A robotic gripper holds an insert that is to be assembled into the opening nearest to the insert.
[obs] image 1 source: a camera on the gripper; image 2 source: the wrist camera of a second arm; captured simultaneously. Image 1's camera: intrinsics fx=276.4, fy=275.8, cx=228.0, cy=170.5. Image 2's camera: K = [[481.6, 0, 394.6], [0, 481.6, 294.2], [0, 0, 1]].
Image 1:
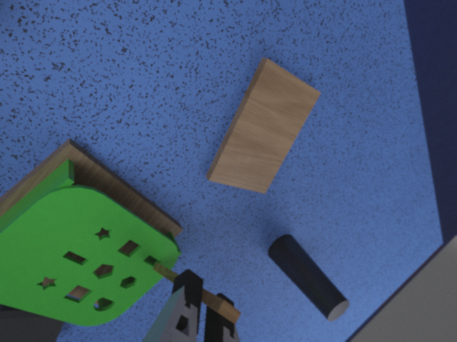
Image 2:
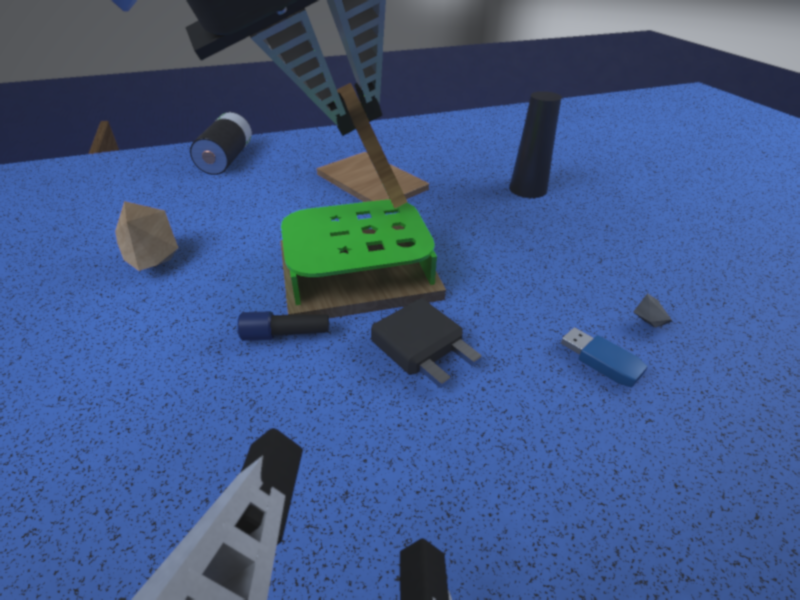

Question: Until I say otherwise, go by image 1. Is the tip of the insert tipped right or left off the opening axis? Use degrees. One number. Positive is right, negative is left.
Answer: -12
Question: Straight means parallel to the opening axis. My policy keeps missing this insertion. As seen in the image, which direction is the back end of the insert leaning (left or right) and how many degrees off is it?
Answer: Right, 12 degrees
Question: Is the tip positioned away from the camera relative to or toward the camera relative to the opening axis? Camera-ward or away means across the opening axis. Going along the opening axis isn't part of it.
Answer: Away
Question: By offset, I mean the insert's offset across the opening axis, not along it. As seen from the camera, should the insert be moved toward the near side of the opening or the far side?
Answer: near
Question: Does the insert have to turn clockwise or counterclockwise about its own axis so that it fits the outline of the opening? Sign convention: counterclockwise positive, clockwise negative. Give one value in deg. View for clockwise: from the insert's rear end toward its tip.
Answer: 0
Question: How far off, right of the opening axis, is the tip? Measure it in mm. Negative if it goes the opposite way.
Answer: 3.0
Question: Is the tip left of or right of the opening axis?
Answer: Right
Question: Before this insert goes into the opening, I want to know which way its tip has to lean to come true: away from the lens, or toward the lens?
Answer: Toward the lens
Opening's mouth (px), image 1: [152, 261]
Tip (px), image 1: [160, 269]
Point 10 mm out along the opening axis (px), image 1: [156, 274]
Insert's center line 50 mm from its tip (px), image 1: [196, 291]
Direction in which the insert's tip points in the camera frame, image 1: [-0.52, 0.11, 0.85]
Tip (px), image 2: [400, 205]
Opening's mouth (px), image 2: [391, 211]
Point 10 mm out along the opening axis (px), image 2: [391, 197]
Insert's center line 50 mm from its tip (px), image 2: [364, 130]
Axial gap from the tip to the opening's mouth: 3.9 mm
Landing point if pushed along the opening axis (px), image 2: [400, 210]
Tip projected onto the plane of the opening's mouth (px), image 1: [158, 265]
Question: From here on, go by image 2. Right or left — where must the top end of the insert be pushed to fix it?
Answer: It must be pushed to the right.
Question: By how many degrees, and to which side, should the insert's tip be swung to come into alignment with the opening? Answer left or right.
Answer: 26 degrees, left
